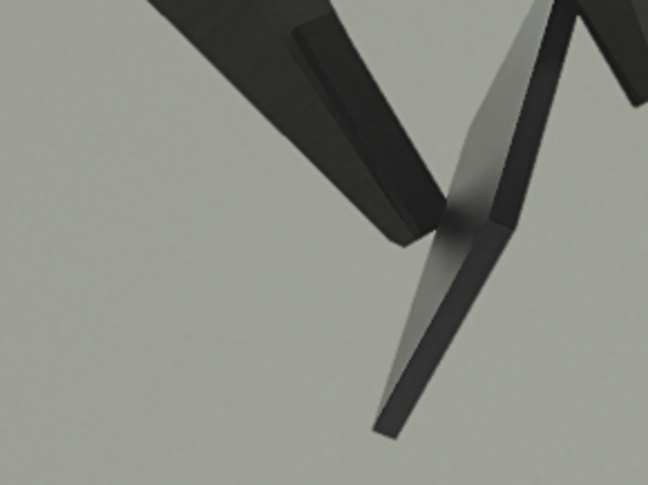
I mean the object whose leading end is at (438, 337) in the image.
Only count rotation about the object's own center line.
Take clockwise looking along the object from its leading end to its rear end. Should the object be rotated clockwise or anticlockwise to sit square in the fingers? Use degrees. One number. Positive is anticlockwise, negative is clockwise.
-24

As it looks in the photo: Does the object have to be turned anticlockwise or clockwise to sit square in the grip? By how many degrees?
clockwise, 24°
